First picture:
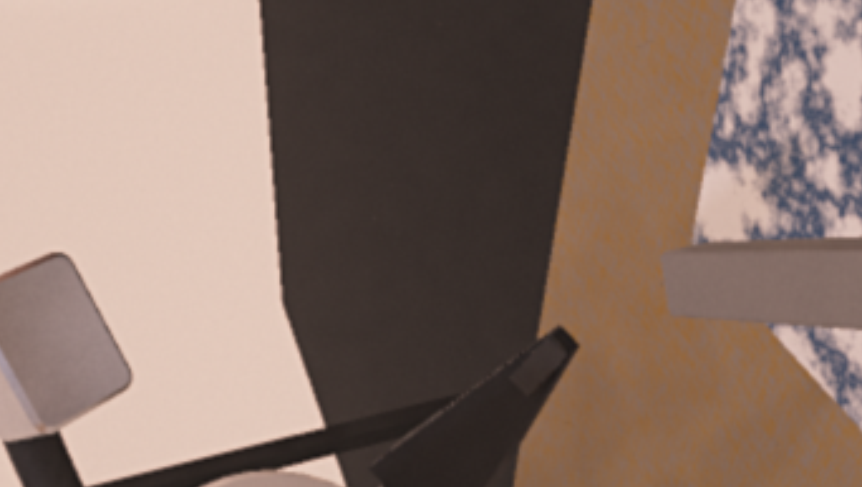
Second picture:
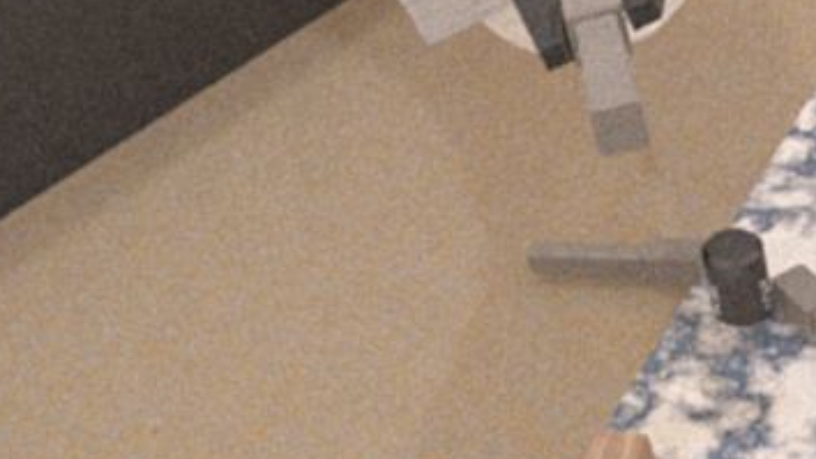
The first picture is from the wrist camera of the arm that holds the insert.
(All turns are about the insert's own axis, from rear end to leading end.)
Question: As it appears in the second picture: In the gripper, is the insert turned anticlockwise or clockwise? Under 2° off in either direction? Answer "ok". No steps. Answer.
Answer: Clockwise

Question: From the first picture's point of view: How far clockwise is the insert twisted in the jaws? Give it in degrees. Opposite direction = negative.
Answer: -12

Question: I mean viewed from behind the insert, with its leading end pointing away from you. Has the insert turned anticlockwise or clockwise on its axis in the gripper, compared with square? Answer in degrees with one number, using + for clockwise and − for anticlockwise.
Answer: -12

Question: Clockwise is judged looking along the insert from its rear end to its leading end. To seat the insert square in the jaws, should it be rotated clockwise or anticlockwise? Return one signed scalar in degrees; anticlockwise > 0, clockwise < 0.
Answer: -12
